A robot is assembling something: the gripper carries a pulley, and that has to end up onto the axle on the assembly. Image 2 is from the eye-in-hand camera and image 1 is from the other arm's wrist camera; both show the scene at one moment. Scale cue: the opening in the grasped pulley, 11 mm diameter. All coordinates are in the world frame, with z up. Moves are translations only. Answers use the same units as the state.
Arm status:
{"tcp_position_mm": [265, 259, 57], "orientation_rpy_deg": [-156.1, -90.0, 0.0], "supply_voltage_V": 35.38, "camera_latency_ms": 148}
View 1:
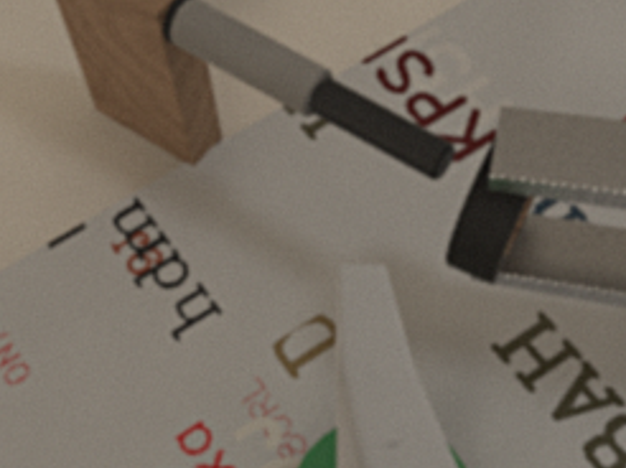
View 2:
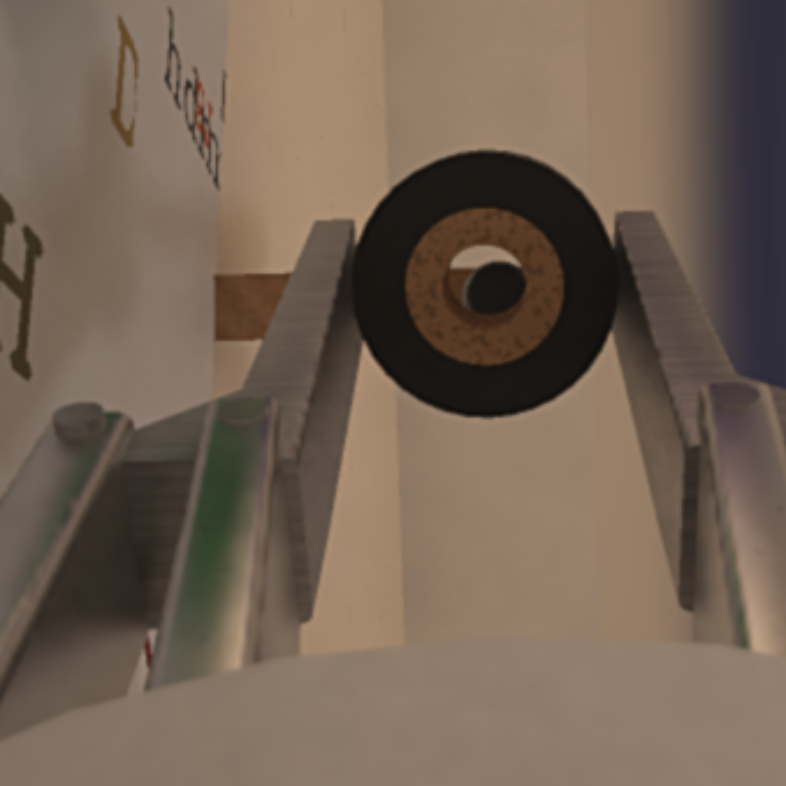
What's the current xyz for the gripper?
[265, 259, 57]
